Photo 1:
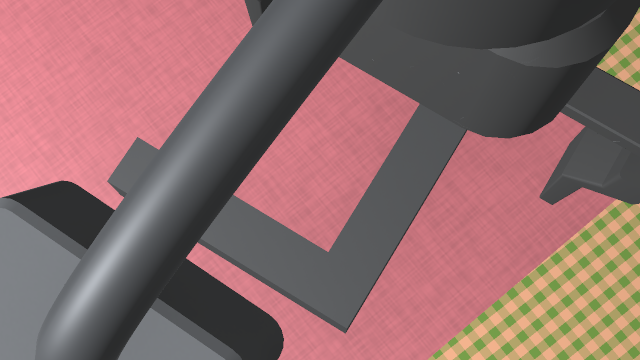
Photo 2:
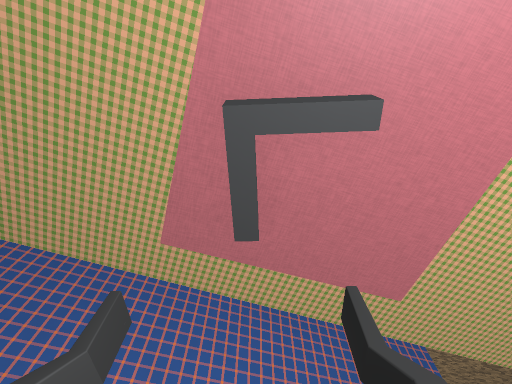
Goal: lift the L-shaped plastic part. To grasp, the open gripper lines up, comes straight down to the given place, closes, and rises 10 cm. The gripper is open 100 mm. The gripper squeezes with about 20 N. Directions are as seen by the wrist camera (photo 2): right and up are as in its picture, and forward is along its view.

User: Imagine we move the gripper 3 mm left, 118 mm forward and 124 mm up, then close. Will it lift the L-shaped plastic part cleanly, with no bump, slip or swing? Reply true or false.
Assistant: false

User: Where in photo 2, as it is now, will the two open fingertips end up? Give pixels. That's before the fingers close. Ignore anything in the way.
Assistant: [184, 112] and [297, 108]

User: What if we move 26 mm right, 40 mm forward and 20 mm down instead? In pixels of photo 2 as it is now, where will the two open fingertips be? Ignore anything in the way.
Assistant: [200, 313] and [366, 310]

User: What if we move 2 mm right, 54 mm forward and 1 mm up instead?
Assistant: [168, 271] and [320, 268]

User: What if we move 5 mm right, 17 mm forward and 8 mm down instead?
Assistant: [151, 309] and [342, 305]

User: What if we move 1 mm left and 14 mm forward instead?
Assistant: [137, 295] and [332, 291]
